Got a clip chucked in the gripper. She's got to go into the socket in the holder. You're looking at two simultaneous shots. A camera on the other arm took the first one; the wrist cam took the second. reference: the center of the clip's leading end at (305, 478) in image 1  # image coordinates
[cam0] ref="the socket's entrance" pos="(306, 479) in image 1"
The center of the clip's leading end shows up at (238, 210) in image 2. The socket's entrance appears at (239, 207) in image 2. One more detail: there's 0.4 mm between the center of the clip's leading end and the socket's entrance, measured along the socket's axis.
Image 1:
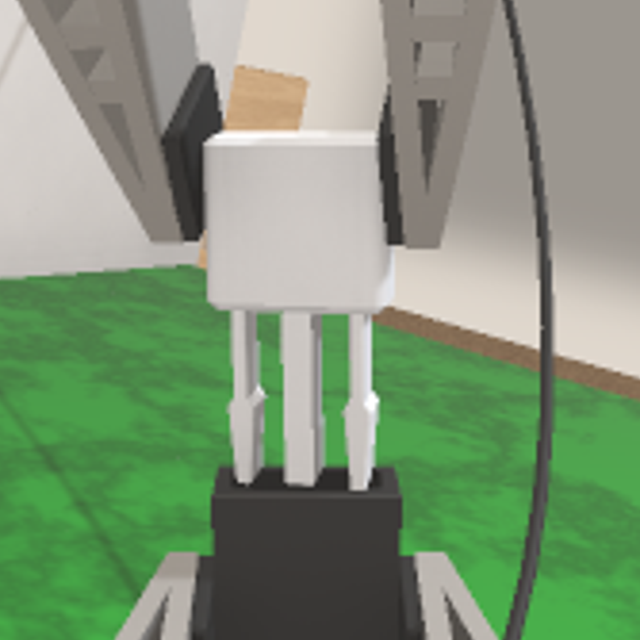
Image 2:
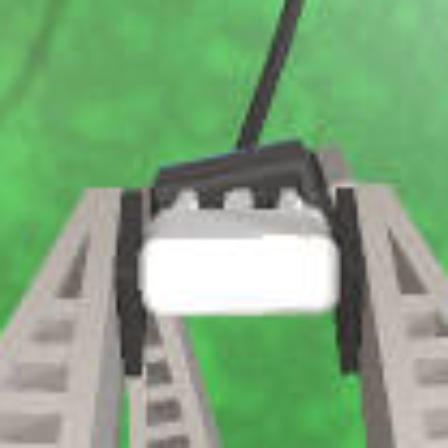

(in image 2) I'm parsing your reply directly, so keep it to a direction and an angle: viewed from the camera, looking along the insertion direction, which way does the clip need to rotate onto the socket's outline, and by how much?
counterclockwise 12°
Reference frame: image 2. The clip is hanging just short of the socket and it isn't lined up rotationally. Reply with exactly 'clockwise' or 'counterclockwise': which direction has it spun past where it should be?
clockwise
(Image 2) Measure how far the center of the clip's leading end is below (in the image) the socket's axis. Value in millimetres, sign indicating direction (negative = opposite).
0
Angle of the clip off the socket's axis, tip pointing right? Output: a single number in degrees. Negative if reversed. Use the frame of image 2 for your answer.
1
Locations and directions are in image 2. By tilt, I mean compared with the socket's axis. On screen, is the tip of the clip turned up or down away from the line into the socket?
up
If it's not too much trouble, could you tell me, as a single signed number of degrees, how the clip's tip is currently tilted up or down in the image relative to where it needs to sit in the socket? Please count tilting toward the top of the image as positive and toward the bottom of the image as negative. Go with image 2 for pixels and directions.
+2°
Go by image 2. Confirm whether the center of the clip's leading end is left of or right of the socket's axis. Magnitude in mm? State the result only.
0 mm
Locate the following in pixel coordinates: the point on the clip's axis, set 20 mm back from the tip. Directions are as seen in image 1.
(301, 324)
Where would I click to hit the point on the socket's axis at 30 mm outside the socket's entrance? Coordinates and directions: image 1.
(306, 244)
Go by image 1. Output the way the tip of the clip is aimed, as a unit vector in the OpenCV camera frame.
[0.02, 0.99, 0.10]
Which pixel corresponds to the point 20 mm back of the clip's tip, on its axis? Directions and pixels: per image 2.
(238, 238)
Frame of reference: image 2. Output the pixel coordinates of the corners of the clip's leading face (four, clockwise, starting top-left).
(181, 190), (294, 189), (295, 229), (182, 231)
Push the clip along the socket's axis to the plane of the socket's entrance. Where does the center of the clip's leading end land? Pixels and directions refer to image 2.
(238, 210)
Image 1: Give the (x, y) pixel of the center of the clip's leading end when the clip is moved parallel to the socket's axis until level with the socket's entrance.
(305, 480)
